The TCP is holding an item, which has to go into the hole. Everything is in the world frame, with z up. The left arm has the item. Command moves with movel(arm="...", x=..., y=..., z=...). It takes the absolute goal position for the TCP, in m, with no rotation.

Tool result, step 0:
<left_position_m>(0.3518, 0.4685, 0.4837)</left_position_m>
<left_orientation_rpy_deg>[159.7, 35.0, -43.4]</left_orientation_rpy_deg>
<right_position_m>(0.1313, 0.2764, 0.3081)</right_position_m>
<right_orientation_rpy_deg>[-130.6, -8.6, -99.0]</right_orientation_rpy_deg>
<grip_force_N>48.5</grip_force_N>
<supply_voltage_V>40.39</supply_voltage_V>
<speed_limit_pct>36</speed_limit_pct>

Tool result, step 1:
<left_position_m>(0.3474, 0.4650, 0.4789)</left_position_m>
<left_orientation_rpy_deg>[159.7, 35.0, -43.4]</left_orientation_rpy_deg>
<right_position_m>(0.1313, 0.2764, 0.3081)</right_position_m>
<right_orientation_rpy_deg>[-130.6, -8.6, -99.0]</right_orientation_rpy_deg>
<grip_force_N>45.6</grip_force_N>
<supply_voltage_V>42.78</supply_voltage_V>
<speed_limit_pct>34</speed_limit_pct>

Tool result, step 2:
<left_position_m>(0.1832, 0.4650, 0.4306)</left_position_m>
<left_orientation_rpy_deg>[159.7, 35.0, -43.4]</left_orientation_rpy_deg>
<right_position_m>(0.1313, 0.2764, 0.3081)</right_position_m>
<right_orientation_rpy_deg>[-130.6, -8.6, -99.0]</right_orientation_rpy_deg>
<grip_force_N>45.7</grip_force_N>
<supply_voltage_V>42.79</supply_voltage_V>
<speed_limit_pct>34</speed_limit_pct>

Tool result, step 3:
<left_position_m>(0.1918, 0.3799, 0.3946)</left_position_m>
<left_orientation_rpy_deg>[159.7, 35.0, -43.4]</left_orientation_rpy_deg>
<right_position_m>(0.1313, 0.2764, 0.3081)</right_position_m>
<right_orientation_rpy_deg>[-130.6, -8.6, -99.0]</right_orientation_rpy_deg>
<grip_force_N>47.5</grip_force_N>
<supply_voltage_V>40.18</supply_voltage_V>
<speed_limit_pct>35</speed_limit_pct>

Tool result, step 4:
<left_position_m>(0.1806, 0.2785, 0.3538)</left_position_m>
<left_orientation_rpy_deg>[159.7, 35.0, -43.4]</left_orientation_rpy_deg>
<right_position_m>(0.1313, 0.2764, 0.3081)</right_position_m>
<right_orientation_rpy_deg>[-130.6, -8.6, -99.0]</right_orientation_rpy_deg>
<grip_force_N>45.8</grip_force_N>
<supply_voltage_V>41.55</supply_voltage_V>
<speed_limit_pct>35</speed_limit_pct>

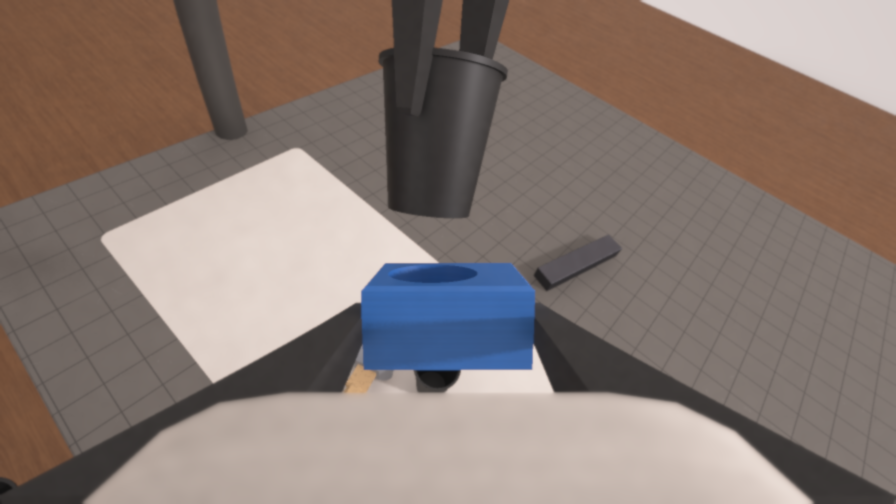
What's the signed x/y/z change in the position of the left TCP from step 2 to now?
(-0.0026, -0.1865, -0.0768)

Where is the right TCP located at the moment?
(0.1313, 0.2764, 0.3081)
